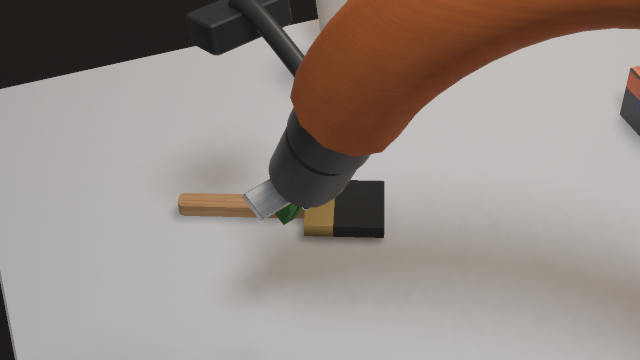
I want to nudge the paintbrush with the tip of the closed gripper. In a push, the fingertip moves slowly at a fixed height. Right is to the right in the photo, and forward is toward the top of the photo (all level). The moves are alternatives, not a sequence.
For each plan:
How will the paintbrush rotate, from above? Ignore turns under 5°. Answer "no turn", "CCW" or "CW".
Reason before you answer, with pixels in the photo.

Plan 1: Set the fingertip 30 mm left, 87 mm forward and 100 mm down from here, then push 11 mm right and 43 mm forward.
Center of mass: (308, 206)
Path: (257, 227) to (272, 194)
Looking along the push, its line passes 37 mm left of the center of mass.
Pushing on the left turns it clockwise.
Answer: CW

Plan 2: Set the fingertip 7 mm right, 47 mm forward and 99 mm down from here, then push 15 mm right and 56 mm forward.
Center of mass: (308, 206)
Path: (298, 259) to (315, 214)
Looking along the push, its line passes 8 mm right of the center of mass.
Pushing on the right turns it counterclockwise.
Answer: CCW

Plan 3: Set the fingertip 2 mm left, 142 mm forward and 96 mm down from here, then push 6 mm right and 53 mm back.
Center of mass: (308, 206)
Path: (290, 183) to (295, 223)
Looking along the push, its line passes 13 mm right of the center of mass.
Pushing on the right turns it counterclockwise.
Answer: CCW

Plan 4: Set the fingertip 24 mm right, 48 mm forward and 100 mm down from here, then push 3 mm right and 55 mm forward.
Center of mass: (308, 206)
Path: (317, 259) to (321, 214)
Looking along the push, its line passes 12 mm right of the center of mass.
Pushing on the right turns it counterclockwise.
Answer: CCW

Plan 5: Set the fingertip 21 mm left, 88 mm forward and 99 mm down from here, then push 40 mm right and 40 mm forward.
Center of mass: (308, 206)
Path: (267, 226) to (312, 195)
Looking along the push, its line passes 10 mm left of the center of mass.
Pushing on the left turns it clockwise.
Answer: CW
